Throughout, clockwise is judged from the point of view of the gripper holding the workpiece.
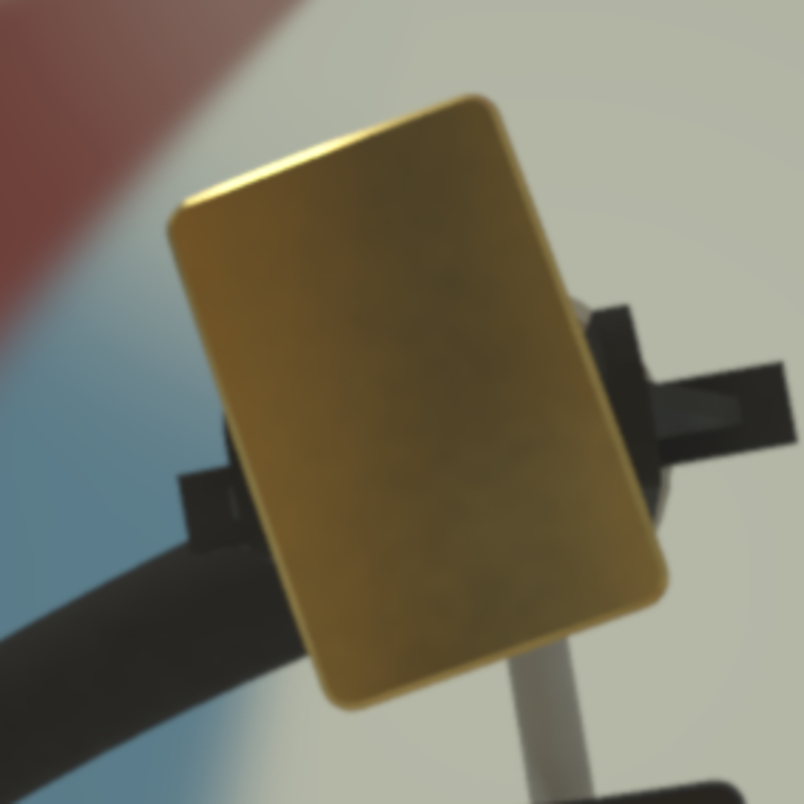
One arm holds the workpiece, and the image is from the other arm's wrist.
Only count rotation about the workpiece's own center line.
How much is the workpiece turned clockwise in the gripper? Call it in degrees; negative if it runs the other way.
9
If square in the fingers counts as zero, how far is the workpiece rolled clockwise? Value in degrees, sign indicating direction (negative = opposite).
9
